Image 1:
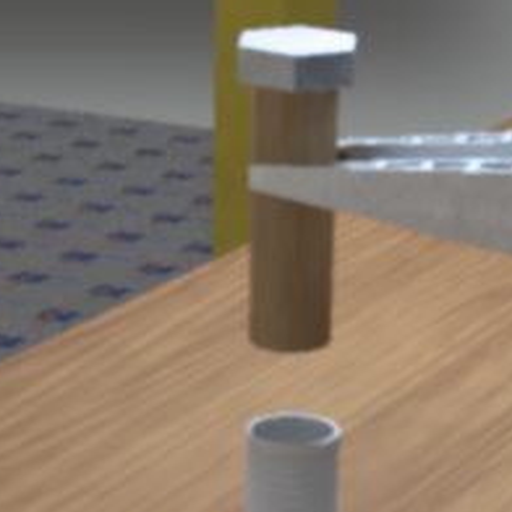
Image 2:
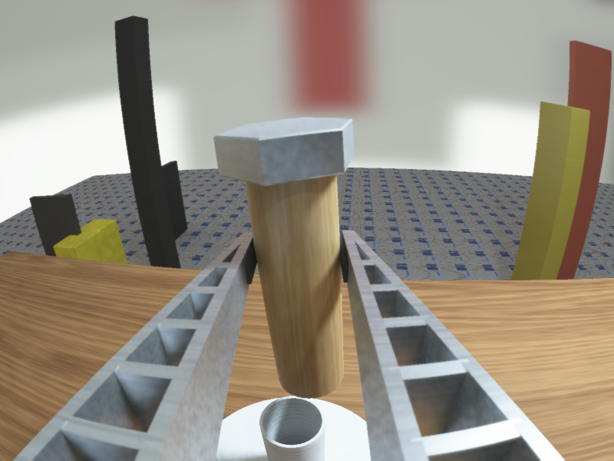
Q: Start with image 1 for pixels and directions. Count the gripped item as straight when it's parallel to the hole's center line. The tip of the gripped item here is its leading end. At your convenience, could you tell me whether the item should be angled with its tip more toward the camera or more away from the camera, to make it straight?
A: Toward

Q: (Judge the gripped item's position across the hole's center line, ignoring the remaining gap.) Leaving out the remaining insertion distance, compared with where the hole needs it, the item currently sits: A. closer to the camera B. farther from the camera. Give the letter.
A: B

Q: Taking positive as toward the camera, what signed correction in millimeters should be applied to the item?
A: +10.7 mm

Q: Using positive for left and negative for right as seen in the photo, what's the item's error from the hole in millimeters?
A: +2.0 mm
